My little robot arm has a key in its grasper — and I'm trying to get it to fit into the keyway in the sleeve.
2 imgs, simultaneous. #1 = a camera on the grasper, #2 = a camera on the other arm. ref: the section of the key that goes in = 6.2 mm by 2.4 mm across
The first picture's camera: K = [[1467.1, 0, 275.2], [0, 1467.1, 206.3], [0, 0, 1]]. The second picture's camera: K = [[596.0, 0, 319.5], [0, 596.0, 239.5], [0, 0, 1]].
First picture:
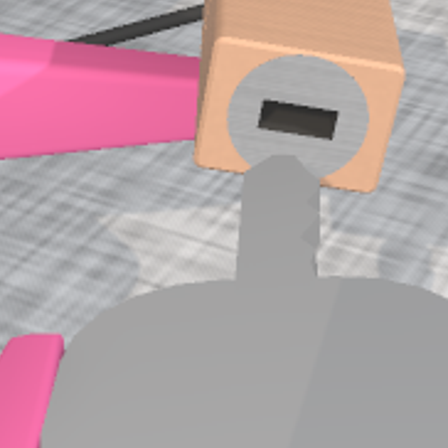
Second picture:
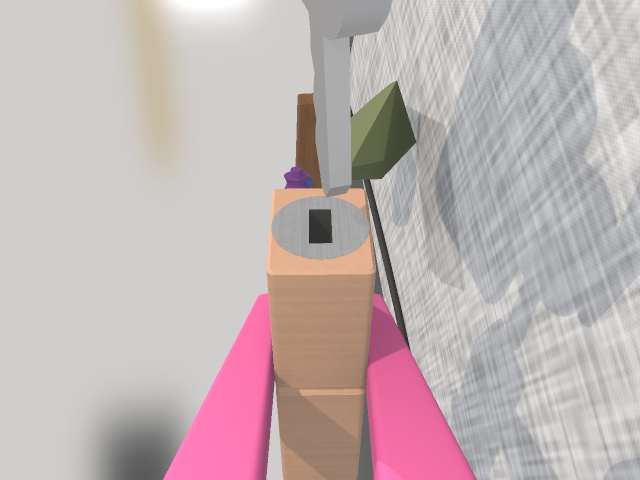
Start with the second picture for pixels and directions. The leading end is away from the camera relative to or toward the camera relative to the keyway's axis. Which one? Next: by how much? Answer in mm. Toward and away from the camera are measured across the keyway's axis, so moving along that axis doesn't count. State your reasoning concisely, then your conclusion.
The second picture: leading end at x=334, y=190, keyway at x=320, y=225
The first picture: leading end at x=283, y=168, keyway at x=298, y=119
Let g be the gap along the axis, d the offset away from the second picture's camera, and s the offset to the right in the second picture
s ≈ 1.6 mm
In the second picture it looks 4.1 mm out along the axis: 0.77 g + 0.64 d - 0.01 s = 4.1
In the first picture it looks -1.5 mm across the axis (right is positive): 0.96 d - 0.28 s = -1.5
Solving: g = 6.3 mm, d = -1.1 mm
Final answer: toward, 1.1 mm
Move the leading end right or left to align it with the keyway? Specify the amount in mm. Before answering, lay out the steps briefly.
Leading end at x=334, y=190, keyway at x=320, y=225
Gap along the axis ≈ 6.3 mm
Pushed straight in, it lands at x=333, y=231
Its miss has a component of 13.0 px right
Scale that way ≈ 8.07 px/mm
Offset = 13.0 / 8.07 = 1.6 mm
Final answer: left, 1.6 mm
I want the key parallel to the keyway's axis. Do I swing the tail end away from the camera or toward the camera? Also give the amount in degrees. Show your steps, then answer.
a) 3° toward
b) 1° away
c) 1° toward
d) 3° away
If it were straight, the key would be seen about 54° from end-on
It's seen about 51° from end-on
Its tail end leans 54 - 51 = 3° toward the camera, so its leading end points away from the camera
Final answer: d
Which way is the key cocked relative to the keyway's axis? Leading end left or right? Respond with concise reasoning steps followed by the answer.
Leading end at x=334, y=190
20 mm back along its center line: x=327, y=23
If it were straight, that would be at x=337, y=19
The difference has a component of 10.3 px left
At about 10.68 px/mm, that's 10.3 / 10.68 = 1.0 mm
Its tail end leans asin(1.0 / 20) = 3° that way, so its leading end points right
Final answer: right
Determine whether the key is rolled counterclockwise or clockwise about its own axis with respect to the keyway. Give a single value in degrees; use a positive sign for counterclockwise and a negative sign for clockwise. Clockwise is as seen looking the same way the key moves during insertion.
+13
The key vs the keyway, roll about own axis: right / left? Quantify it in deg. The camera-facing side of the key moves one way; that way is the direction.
right, 13°
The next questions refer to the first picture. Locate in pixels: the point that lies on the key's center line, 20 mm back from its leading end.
x=280, y=290
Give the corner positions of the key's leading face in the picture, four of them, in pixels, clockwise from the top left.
x=271, y=155, x=294, y=154, x=295, y=181, x=272, y=182
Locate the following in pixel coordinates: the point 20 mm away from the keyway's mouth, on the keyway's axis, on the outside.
x=305, y=241
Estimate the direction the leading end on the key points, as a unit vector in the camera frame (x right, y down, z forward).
[0.02, -0.45, 0.89]
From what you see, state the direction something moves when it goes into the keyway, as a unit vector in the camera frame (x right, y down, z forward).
[-0.02, -0.50, 0.86]
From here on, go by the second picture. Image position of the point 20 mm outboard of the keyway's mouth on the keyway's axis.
x=320, y=76
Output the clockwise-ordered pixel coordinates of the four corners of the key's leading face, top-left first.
x=322, y=187, x=342, y=183, x=346, y=193, x=326, y=197
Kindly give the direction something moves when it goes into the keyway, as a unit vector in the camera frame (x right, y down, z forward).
[0.00, 0.75, 0.66]
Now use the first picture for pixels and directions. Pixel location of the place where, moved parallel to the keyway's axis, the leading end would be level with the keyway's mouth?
x=281, y=133
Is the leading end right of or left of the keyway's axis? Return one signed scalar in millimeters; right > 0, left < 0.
-1.5
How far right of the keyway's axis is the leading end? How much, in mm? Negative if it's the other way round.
-1.5
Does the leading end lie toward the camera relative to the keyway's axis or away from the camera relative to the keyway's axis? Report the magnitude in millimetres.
away, 1.3 mm
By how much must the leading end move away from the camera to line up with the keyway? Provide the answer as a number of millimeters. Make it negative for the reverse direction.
-1.3
